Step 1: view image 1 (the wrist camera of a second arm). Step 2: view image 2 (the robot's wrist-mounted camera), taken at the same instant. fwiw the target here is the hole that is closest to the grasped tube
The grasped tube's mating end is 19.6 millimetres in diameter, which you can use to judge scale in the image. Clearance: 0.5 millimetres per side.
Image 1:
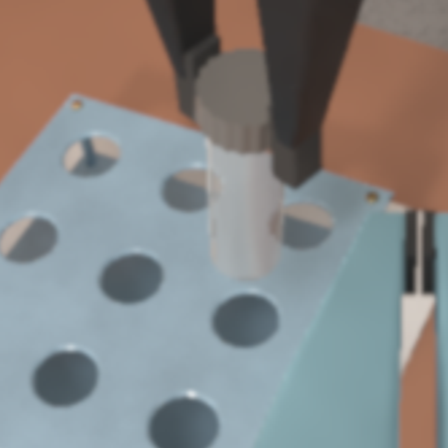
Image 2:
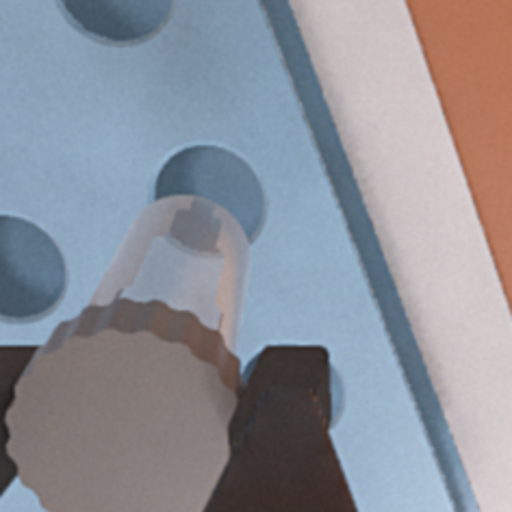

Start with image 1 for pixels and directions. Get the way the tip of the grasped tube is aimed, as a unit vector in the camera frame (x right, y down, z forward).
[-0.09, 0.56, 0.82]

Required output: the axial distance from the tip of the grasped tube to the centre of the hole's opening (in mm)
35.1

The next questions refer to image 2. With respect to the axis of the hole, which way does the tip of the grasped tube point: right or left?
Left

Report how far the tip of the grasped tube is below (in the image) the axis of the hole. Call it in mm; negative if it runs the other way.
0.0

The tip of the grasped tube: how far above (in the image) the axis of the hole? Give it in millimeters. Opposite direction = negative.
0.0

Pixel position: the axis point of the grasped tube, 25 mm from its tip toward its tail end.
(171, 305)

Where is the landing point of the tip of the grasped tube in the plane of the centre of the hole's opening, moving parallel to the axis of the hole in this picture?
(228, 201)

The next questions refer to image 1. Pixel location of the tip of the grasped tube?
(245, 252)

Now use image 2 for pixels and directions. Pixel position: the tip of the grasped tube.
(188, 254)

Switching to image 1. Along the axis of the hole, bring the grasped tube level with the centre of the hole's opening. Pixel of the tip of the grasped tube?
(254, 324)

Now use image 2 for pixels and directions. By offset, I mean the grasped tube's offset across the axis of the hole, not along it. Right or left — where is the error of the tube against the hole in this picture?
Right

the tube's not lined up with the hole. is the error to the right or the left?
to the right

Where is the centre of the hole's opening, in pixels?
(208, 201)

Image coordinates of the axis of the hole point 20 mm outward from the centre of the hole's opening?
(185, 229)

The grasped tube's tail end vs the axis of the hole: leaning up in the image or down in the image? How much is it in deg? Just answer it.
0°

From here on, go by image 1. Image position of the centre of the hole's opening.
(246, 318)

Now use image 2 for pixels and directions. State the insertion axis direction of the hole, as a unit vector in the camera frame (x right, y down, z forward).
[0.00, -0.39, 0.92]

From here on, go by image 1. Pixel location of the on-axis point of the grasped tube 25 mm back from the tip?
(246, 199)

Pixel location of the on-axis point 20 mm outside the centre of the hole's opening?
(240, 278)
